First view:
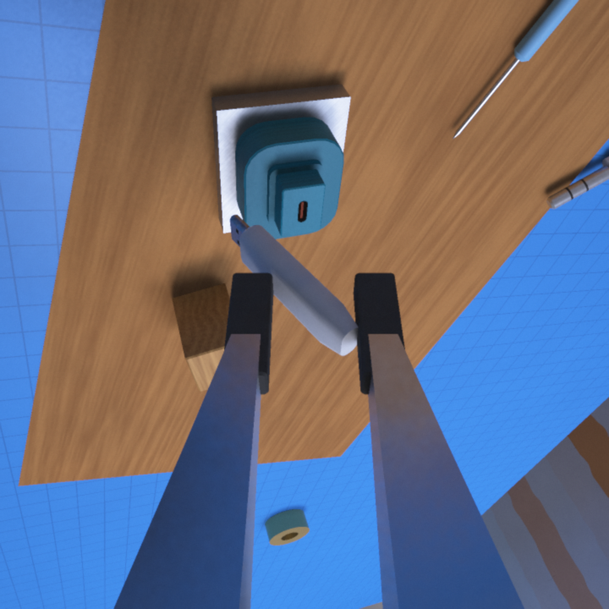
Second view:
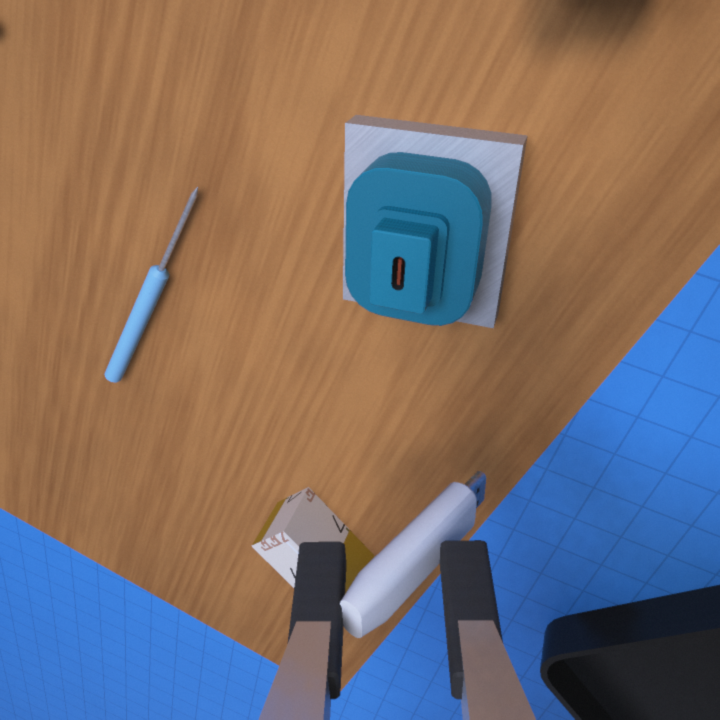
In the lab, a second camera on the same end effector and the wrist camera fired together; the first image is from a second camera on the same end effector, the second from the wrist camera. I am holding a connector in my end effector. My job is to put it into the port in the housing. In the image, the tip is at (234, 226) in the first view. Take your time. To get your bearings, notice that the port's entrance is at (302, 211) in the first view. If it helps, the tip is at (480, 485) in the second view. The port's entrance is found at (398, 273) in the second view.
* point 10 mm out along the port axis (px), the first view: (312, 232)
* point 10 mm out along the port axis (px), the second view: (385, 293)
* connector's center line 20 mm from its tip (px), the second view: (426, 542)
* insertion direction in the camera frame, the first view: [-0.30, -0.73, 0.61]
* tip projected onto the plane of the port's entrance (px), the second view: (505, 395)
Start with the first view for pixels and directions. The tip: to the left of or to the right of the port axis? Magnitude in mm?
19.0 mm left
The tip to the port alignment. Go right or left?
right
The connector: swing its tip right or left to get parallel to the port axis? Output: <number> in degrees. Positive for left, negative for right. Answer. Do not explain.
-20
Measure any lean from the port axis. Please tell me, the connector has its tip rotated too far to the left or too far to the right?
Too far to the left.
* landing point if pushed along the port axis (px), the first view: (207, 148)
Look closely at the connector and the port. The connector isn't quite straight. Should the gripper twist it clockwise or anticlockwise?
clockwise
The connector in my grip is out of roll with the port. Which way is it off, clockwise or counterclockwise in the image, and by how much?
Counterclockwise, by 4°.
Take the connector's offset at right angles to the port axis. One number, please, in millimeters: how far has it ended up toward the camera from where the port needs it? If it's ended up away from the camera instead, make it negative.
+36.1 mm
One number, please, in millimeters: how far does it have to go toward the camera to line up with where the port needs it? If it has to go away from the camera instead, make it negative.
-36.1 mm
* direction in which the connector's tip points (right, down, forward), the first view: [-0.62, -0.62, 0.48]
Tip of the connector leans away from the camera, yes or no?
No
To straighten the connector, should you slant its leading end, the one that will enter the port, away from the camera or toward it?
away
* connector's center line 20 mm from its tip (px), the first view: (284, 276)
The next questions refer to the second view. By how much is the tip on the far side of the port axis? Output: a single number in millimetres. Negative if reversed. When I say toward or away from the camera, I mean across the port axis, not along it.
20.7
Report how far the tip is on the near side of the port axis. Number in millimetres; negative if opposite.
-20.7
